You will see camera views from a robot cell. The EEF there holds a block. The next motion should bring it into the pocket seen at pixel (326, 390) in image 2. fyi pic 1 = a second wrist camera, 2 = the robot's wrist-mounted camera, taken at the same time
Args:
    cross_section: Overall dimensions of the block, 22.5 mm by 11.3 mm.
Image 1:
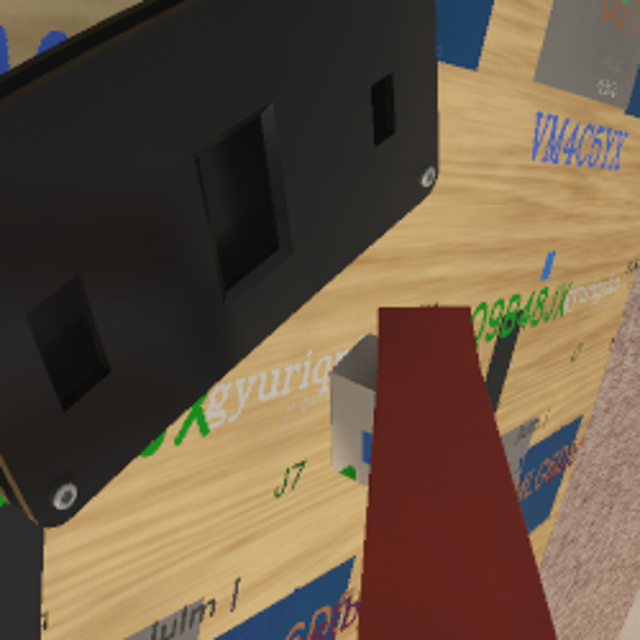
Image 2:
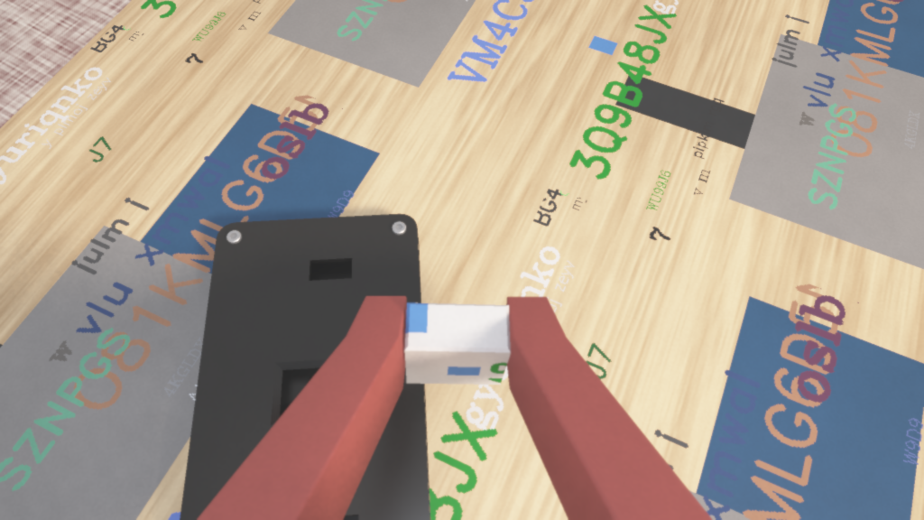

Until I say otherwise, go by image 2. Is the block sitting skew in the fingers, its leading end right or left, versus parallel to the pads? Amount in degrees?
left, 3 degrees

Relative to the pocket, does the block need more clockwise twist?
No.

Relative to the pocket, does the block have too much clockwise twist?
Yes.

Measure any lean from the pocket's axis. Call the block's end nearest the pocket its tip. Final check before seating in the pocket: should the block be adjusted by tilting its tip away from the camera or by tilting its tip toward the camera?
It should be adjusted by tilting its tip 2° away from the camera.

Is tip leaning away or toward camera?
toward

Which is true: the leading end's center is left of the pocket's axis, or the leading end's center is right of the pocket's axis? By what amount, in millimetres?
right, 32.5 mm

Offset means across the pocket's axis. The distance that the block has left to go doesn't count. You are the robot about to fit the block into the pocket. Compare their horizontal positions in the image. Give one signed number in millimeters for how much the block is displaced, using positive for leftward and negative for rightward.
-32.5 mm

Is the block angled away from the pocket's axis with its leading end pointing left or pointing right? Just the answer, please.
left

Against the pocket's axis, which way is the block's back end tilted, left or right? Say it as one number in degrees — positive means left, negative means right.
-3
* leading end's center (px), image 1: (347, 401)
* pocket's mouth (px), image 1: (247, 207)
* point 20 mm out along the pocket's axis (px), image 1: (354, 245)
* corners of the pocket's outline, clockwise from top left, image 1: (204, 158), (266, 117), (285, 250), (231, 294)
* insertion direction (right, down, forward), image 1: [-0.83, -0.36, 0.42]
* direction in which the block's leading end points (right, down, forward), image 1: [-0.86, -0.37, 0.36]
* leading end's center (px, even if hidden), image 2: (453, 362)
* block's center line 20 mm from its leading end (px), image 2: (457, 329)
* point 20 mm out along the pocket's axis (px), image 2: (311, 365)
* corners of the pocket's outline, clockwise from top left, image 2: (281, 368), (373, 363), (373, 412), (278, 418)
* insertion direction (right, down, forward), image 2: [-0.01, 0.46, 0.89]
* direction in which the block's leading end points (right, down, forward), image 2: [-0.06, 0.51, 0.86]
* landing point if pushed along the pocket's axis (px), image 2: (453, 381)
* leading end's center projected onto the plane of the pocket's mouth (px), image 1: (277, 369)
